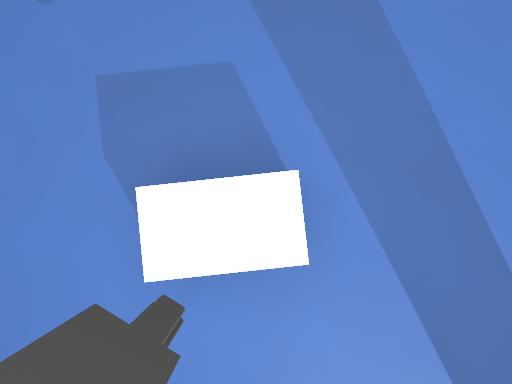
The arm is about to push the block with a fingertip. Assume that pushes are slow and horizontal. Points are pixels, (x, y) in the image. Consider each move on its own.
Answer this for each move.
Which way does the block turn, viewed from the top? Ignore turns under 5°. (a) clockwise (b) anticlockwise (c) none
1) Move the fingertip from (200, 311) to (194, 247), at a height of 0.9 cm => a
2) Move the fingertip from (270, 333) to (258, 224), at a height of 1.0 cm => b
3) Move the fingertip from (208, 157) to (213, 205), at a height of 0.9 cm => b
